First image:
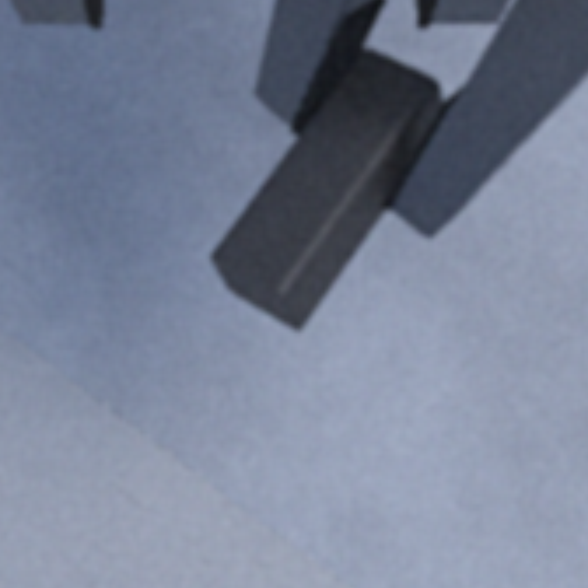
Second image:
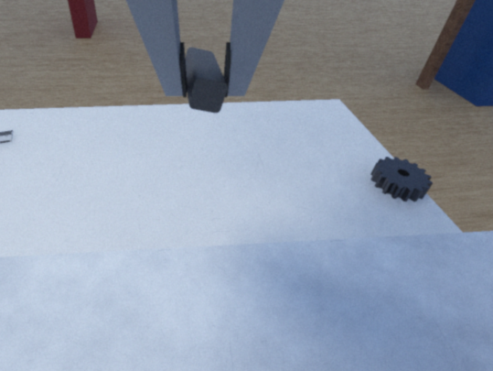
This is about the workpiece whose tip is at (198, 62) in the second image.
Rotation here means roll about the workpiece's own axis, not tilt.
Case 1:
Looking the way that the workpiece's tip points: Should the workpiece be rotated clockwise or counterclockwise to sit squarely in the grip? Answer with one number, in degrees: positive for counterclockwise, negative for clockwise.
14.9
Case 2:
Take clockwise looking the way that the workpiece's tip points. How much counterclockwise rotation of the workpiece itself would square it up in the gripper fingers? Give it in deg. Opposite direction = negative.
14.9
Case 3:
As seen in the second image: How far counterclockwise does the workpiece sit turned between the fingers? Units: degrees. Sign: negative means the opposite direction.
-14.9
